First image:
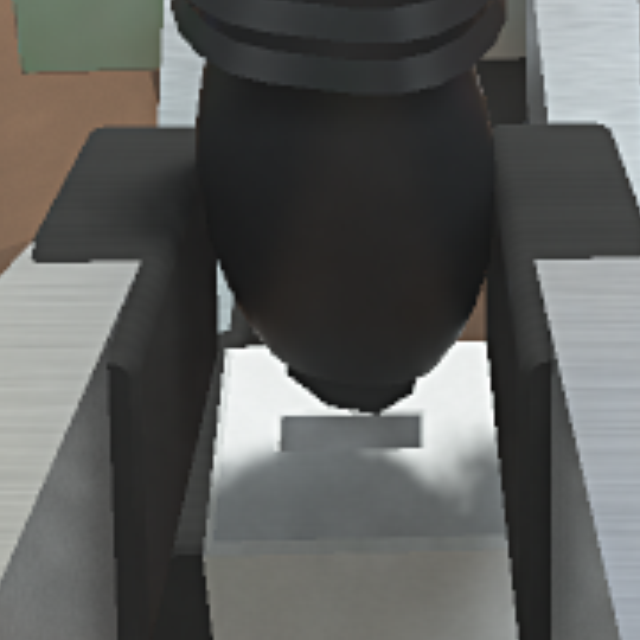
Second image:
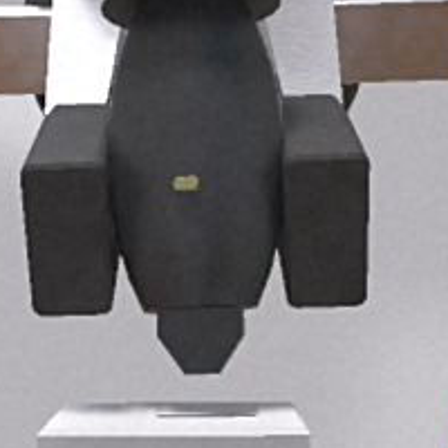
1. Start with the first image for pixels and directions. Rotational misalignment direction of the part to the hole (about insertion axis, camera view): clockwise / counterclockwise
clockwise
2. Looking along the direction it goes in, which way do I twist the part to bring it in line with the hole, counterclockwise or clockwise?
Twist it 11° counterclockwise.
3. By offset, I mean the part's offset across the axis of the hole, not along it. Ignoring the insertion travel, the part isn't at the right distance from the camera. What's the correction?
Move it farther from the camera.
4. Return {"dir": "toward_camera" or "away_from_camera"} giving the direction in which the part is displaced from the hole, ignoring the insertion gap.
{"dir": "toward_camera"}
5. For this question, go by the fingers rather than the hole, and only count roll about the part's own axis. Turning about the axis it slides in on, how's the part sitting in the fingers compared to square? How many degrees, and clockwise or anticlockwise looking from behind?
11 degrees clockwise
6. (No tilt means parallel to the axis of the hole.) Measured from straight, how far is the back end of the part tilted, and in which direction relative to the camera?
11°, toward the camera
